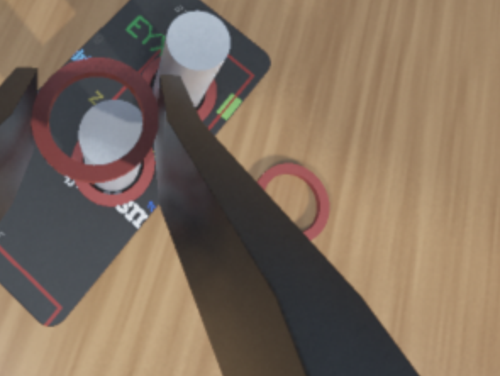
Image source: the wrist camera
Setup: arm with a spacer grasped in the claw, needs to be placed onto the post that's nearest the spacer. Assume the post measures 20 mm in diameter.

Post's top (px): (114, 133)
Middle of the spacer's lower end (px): (96, 120)
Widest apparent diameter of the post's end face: 70 px
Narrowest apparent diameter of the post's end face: 68 px
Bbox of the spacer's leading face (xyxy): [34, 63, 157, 183]
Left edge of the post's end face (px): (78, 132)

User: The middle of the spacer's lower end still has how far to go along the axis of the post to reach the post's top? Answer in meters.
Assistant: Unclear when looking along the axis: roughly 0.0050 to 0.0210 m. A side view would help.
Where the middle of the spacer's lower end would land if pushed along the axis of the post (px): (97, 132)

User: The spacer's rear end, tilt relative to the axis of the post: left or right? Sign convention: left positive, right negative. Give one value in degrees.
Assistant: -2

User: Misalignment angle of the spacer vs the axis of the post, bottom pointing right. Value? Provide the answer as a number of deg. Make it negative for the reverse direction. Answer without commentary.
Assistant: -2

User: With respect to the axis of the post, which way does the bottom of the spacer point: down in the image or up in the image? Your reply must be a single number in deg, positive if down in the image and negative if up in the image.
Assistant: 0
